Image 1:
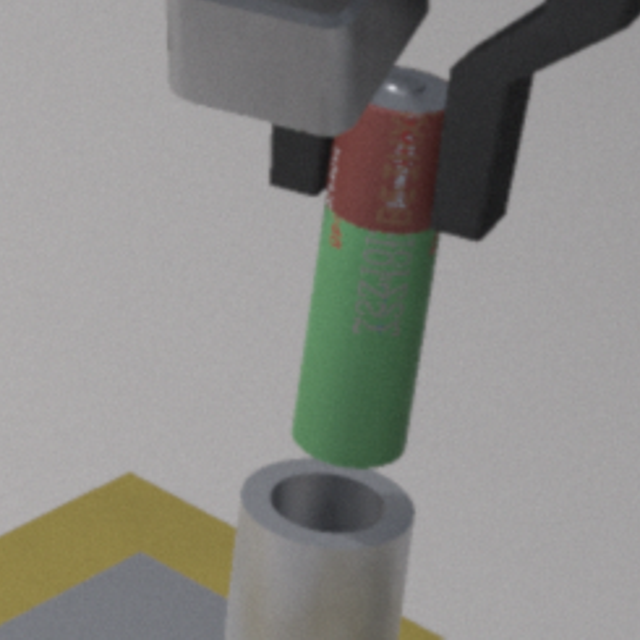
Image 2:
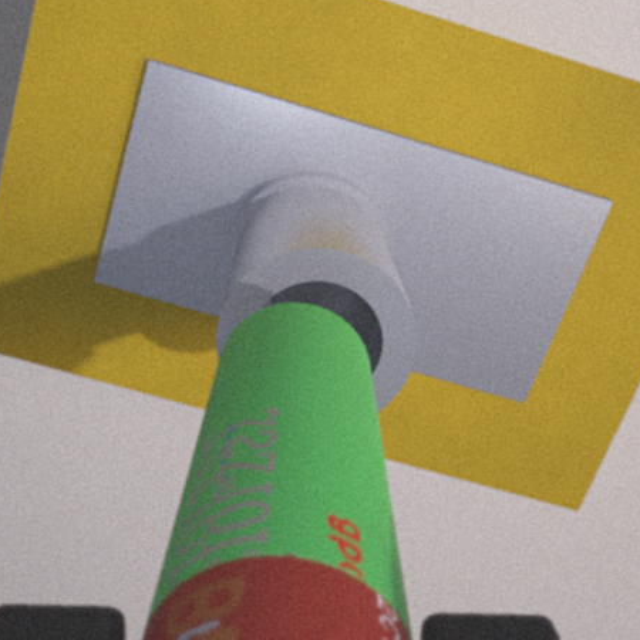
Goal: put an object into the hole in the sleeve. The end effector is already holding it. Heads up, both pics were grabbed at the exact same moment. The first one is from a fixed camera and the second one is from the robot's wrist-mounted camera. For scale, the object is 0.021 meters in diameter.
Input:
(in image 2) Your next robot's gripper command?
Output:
Shift the object 3 mm right and 3 mm away from the camera. Then slide it straight in.
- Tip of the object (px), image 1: [348, 440]
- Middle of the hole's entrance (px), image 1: [327, 502]
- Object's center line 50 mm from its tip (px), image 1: [386, 192]
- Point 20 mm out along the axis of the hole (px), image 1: [339, 407]
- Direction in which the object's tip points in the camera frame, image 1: [-0.11, 0.92, 0.38]
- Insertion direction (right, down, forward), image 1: [-0.08, 0.92, 0.38]
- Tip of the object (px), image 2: [294, 371]
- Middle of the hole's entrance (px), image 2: [316, 343]
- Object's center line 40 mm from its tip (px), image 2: [281, 595]
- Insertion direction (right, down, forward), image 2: [0.01, -0.27, 0.96]
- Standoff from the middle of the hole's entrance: 16 mm
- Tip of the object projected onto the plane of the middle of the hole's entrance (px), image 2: [294, 324]
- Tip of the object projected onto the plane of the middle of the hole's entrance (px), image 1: [338, 516]
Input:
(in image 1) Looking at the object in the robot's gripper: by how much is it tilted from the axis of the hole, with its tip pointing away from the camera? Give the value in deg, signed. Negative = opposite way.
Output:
0
